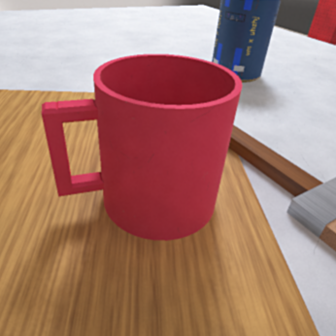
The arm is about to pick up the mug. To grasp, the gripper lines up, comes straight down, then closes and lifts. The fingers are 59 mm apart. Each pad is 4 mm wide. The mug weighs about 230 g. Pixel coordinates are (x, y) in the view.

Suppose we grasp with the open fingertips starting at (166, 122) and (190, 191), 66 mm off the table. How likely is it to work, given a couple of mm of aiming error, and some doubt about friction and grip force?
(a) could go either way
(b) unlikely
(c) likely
c
